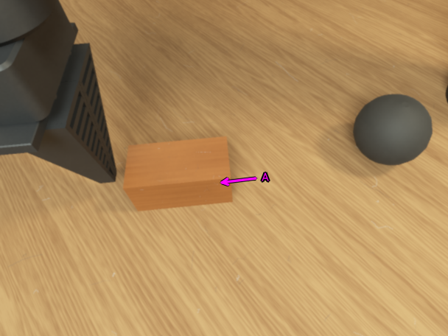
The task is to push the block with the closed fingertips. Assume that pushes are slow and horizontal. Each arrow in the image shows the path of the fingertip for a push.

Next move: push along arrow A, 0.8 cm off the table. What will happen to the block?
It slides along with almost no turn.
